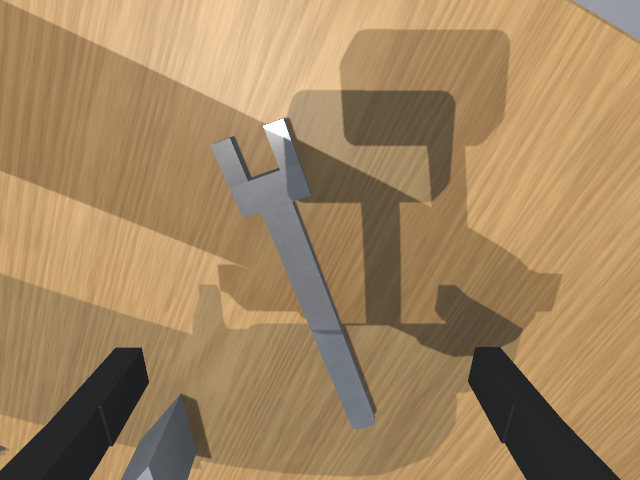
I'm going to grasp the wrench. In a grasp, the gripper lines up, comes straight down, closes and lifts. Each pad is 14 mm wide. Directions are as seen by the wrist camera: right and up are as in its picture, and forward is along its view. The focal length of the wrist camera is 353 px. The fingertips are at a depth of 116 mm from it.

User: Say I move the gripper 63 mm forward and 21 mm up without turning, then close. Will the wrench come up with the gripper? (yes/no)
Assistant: yes

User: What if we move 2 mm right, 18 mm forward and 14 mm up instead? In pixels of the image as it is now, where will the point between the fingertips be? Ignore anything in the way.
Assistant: (318, 311)

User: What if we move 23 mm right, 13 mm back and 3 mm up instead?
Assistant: (389, 370)

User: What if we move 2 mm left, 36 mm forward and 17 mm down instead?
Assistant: (308, 374)
